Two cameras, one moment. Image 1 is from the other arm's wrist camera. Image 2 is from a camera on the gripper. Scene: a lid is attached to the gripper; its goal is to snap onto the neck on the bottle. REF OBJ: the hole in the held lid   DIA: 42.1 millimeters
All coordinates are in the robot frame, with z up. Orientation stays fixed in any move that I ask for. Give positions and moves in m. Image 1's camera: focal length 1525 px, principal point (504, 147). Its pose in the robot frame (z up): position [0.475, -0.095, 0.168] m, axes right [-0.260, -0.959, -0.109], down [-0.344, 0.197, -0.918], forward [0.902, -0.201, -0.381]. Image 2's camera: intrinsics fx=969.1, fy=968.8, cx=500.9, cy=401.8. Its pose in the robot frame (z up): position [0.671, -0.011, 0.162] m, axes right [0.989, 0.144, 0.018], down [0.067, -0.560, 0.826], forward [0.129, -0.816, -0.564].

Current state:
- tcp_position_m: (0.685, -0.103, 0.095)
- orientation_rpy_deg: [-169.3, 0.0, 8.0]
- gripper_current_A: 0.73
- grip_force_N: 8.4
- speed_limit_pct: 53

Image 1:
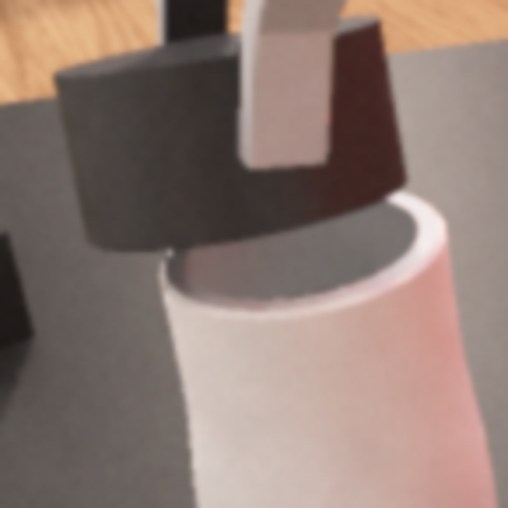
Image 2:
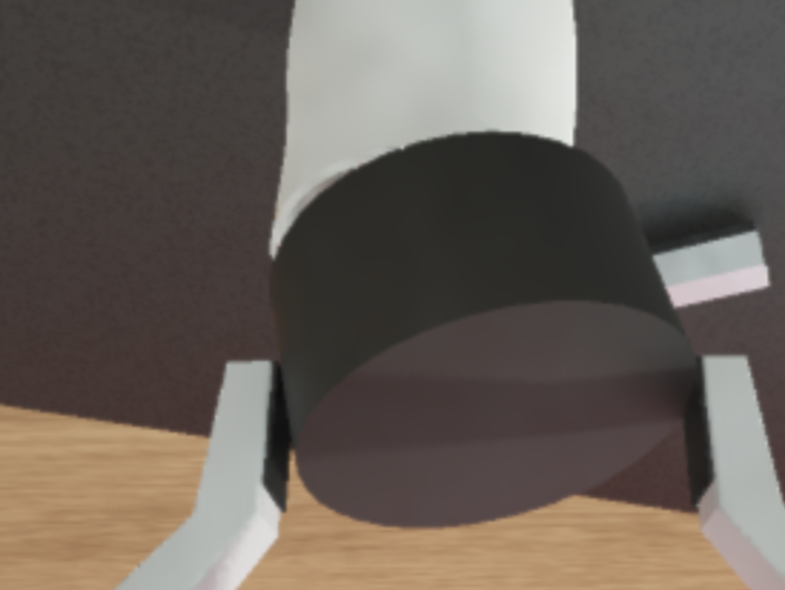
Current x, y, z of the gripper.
(0.685, -0.103, 0.095)

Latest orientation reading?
[-169.3, 0.0, 8.0]

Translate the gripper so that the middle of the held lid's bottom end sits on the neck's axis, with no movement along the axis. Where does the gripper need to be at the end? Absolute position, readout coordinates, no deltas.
(0.682, -0.109, 0.095)

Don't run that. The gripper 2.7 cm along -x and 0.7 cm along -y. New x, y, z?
(0.658, -0.110, 0.095)
